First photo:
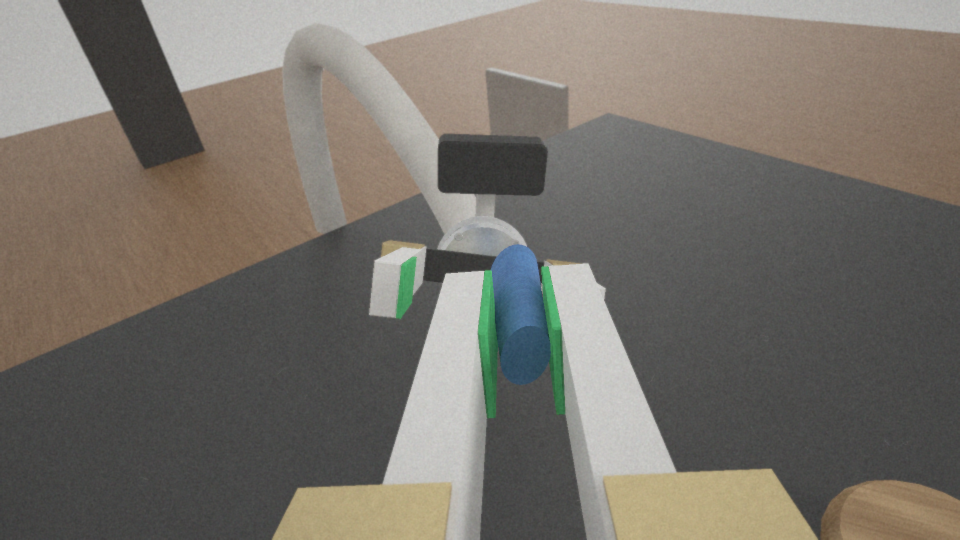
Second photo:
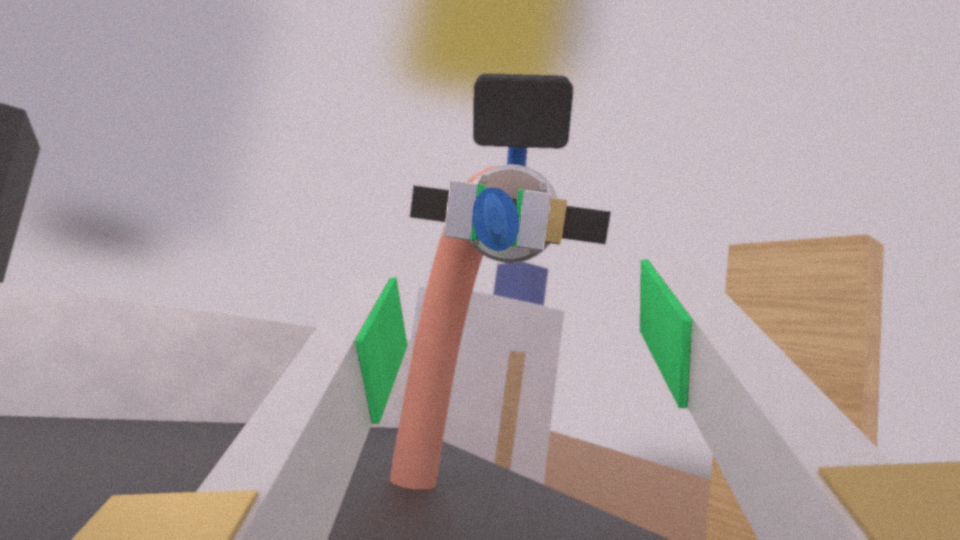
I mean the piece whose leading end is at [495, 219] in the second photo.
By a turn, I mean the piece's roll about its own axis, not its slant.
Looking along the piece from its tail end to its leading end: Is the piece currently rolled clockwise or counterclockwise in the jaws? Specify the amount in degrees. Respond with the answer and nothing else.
19.0° clockwise

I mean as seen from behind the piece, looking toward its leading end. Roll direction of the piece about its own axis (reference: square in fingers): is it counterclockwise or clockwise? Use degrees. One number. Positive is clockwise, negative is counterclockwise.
+19.0

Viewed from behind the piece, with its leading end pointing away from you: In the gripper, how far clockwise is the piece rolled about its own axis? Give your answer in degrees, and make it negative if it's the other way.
+19.0

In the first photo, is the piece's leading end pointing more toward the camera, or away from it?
Away

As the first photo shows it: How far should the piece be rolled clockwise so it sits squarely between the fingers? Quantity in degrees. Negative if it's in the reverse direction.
-19.0
